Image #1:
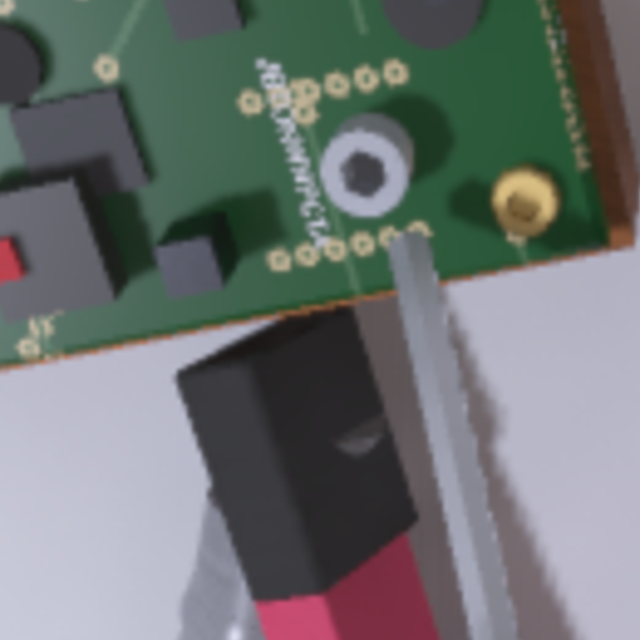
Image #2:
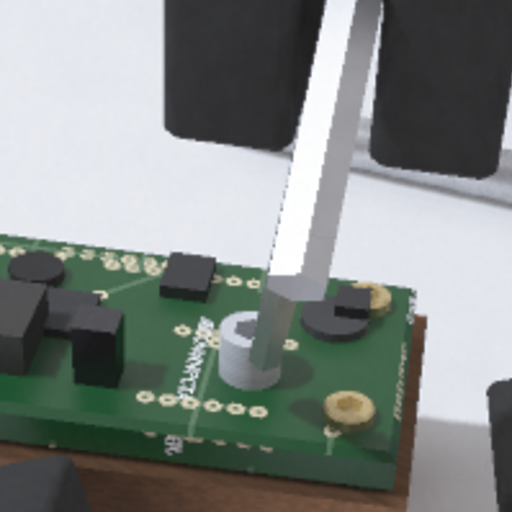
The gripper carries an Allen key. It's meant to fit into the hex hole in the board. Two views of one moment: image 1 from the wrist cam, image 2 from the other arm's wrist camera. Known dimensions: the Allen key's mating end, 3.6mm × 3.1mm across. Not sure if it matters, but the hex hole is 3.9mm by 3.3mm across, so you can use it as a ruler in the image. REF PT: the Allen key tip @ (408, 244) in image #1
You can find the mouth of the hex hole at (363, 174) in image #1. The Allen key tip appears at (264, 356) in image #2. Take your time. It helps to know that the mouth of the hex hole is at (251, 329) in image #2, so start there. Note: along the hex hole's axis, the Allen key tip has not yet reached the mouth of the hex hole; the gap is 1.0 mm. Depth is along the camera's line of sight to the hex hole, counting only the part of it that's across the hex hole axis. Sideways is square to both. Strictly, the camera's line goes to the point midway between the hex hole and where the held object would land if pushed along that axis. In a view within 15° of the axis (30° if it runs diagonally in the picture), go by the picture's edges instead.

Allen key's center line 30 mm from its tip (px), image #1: (477, 556)
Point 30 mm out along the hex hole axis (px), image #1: (300, 306)
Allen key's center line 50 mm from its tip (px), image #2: (333, 78)
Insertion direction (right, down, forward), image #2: [-0.11, 0.74, 0.66]
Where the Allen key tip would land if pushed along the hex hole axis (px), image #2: (264, 364)
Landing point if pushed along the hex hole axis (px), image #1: (410, 240)
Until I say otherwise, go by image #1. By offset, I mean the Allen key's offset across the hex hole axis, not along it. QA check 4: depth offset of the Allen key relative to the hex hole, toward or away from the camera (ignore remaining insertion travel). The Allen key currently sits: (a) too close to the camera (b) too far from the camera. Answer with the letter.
b
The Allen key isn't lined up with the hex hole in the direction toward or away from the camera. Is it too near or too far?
Too far
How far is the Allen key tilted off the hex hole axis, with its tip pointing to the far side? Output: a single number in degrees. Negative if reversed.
-21
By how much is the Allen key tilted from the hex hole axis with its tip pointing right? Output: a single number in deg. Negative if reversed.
-25
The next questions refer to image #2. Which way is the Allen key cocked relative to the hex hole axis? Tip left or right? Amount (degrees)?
Left, 4°
